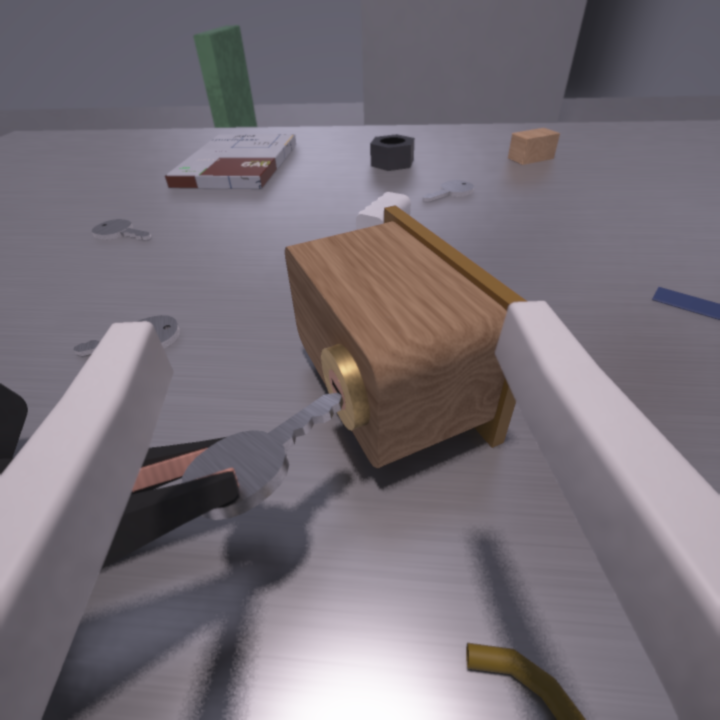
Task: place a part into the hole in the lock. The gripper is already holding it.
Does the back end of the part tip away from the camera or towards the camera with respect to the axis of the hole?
towards
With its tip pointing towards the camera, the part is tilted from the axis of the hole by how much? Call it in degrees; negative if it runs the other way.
-14
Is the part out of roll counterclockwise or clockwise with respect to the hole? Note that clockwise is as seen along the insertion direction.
counterclockwise
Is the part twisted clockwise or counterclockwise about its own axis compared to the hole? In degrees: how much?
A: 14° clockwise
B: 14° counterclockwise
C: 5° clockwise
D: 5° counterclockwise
B
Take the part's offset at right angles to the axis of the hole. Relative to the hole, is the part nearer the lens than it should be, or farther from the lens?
Nearer
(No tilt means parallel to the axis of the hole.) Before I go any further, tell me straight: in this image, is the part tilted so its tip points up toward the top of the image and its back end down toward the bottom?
Yes
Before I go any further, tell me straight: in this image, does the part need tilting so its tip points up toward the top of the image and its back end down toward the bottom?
No
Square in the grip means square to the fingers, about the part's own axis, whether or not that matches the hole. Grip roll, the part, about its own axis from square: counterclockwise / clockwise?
clockwise
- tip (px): (340, 397)
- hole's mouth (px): (337, 389)
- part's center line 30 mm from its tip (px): (258, 455)
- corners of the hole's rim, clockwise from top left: (331, 377), (341, 394), (342, 402), (332, 384)
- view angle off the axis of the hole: 77°
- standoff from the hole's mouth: 2 mm
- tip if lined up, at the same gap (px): (331, 391)
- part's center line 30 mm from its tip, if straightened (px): (243, 432)
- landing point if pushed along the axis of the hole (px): (346, 395)
